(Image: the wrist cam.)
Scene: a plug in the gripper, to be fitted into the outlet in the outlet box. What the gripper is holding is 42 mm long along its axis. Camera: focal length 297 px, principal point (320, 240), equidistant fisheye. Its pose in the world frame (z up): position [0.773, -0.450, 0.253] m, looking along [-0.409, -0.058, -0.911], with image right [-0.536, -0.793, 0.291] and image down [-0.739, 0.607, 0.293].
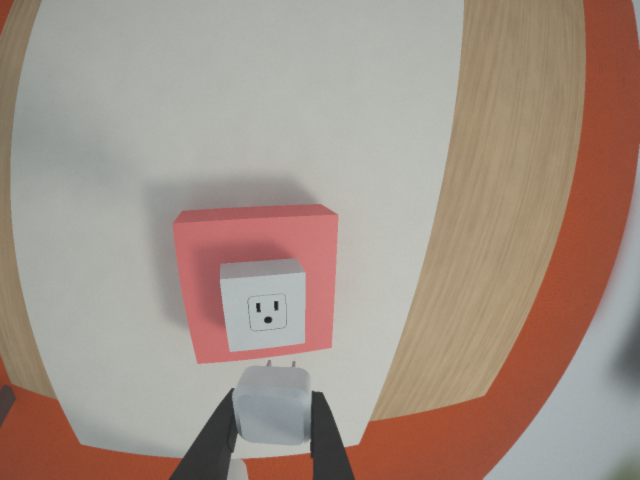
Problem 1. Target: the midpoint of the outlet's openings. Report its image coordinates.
(267, 313)
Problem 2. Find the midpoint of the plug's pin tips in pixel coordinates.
(282, 373)
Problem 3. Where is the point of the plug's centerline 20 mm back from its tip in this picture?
(277, 394)
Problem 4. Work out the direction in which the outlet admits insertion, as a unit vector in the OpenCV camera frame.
[-0.29, -0.29, 0.91]
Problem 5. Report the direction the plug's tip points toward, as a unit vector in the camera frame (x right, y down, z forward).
[0.00, -0.06, 1.00]
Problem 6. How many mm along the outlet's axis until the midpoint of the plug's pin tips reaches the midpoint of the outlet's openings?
64 mm
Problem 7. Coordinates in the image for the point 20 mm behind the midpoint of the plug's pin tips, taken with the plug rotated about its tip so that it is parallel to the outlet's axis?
(290, 400)
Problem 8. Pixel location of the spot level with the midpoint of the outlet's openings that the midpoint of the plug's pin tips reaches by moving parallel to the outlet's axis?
(265, 312)
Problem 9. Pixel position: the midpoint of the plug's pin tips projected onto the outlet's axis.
(285, 373)
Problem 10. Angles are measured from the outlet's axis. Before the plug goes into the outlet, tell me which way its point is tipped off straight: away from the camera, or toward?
Away
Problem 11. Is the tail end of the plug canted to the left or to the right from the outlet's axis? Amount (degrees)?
14° left
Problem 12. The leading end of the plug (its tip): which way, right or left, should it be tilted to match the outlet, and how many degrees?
Left, 14°
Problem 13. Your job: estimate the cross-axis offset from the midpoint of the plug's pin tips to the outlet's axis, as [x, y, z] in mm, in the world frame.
[-1.2, -0.9, 0.0]
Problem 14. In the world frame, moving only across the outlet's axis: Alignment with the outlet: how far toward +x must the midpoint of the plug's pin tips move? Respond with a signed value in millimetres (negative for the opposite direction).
-1
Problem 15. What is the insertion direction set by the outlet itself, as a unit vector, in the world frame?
[0.00, 0.00, -1.00]
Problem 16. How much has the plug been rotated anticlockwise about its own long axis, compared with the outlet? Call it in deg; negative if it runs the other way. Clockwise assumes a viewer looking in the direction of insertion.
-1
